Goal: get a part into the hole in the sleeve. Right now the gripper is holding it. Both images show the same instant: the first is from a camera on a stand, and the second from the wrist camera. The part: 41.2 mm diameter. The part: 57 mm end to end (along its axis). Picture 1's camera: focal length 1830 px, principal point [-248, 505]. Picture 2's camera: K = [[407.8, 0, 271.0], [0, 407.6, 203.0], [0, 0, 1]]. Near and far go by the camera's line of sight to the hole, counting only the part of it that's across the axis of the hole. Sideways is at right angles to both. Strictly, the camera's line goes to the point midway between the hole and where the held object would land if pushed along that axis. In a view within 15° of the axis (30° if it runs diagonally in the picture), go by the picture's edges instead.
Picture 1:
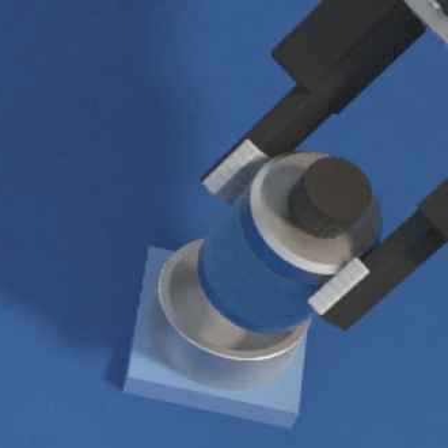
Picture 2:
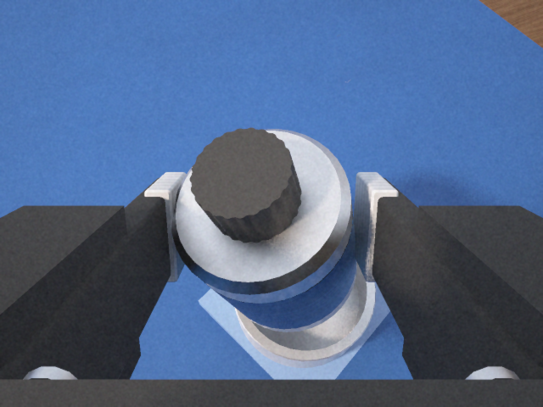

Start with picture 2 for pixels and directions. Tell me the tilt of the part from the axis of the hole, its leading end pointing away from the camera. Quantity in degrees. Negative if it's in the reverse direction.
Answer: 3
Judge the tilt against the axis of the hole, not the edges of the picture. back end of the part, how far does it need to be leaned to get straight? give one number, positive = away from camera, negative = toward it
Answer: +3°
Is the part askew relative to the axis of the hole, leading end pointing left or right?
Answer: Right
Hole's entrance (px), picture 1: [235, 295]
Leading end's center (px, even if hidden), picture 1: [257, 277]
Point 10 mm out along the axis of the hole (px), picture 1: [244, 277]
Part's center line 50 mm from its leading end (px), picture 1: [327, 199]
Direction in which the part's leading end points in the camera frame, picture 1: [-0.15, 0.34, 0.93]
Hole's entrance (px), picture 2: [303, 284]
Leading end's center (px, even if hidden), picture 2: [290, 265]
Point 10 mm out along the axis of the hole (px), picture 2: [305, 275]
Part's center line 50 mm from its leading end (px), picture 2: [249, 188]
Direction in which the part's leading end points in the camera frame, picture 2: [0.21, 0.46, 0.86]
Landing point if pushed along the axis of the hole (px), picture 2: [288, 281]
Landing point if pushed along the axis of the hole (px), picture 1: [243, 308]
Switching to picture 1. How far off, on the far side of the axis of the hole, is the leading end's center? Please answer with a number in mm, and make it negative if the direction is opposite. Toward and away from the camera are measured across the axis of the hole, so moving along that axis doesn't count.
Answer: -3.8
